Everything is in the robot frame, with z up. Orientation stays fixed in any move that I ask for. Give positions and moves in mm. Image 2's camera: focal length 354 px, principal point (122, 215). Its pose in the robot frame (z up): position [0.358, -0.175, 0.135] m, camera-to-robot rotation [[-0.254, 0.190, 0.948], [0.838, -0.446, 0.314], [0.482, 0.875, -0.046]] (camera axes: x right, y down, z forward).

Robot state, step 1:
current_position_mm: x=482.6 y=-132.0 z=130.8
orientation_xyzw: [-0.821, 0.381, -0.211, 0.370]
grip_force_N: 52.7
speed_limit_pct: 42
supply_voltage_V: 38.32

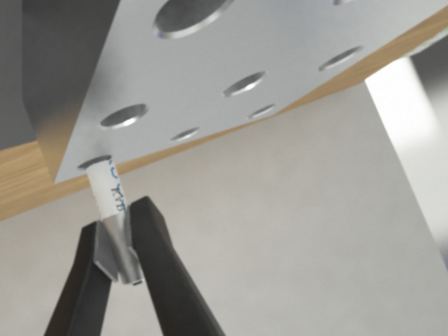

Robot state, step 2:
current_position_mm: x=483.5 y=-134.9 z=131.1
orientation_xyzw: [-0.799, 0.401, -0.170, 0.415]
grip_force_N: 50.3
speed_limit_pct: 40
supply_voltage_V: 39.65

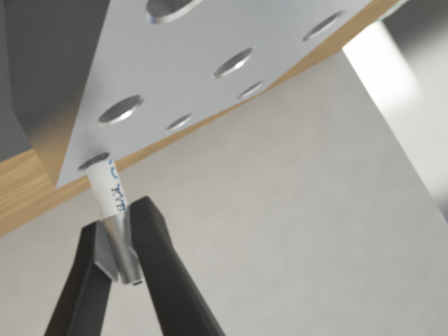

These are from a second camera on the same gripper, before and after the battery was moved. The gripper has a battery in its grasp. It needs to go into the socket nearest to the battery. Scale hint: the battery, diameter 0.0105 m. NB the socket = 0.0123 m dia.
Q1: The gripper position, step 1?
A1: x=482.6 y=-132.0 z=130.8
